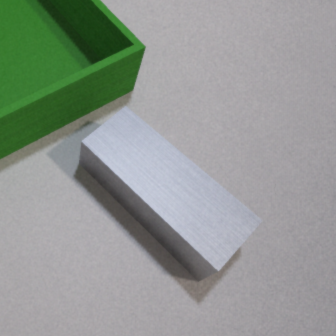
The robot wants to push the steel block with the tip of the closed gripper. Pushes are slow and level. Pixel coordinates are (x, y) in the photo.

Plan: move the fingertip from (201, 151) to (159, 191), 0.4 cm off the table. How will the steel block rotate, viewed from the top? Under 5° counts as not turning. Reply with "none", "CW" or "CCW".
none
